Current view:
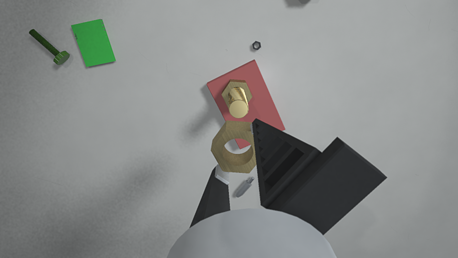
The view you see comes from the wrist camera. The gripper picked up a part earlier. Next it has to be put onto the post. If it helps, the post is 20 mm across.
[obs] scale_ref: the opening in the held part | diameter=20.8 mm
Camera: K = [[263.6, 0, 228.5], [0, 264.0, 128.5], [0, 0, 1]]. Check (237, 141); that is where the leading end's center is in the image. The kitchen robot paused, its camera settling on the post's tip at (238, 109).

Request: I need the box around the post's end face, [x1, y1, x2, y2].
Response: [229, 100, 247, 117]
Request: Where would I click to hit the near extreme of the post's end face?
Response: (237, 100)
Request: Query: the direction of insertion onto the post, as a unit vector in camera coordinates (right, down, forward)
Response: [0.00, -0.35, 0.94]
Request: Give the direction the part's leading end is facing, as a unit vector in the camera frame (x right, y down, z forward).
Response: [0.02, -0.39, 0.92]
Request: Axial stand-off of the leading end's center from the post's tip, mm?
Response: Unclear from this far: about 63 to 90 mm. A closer look would help.
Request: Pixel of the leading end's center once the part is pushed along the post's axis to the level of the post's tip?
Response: (235, 112)
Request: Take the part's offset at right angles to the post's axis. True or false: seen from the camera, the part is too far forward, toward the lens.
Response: False
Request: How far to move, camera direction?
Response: 3.4 mm toward the camera.
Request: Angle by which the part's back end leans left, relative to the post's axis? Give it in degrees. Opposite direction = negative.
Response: 1
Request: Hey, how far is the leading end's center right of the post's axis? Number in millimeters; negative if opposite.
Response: -3.5
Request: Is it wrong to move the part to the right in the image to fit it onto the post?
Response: No
